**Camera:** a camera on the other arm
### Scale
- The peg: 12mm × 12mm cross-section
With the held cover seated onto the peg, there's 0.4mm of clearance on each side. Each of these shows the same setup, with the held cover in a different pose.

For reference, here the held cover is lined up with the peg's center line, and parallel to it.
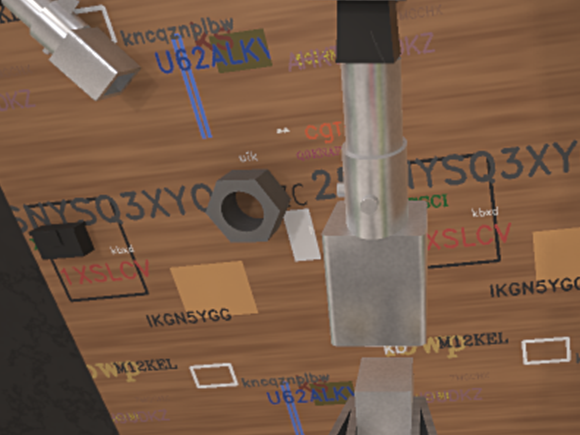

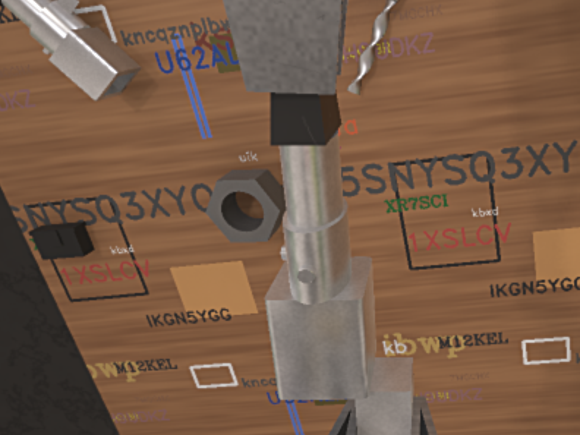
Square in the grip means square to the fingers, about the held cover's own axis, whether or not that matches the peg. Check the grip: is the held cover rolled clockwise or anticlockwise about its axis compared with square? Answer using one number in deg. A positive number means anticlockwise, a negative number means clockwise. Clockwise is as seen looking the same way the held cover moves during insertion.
-6

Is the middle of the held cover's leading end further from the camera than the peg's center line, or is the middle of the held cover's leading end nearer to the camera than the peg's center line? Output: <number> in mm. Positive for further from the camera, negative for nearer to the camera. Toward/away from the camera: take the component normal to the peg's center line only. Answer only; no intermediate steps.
3

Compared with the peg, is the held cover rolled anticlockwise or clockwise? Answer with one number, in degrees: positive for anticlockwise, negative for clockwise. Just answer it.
1

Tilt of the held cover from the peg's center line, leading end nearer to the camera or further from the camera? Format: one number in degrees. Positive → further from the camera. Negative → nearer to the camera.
0
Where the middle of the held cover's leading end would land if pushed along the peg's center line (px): [330, 372]
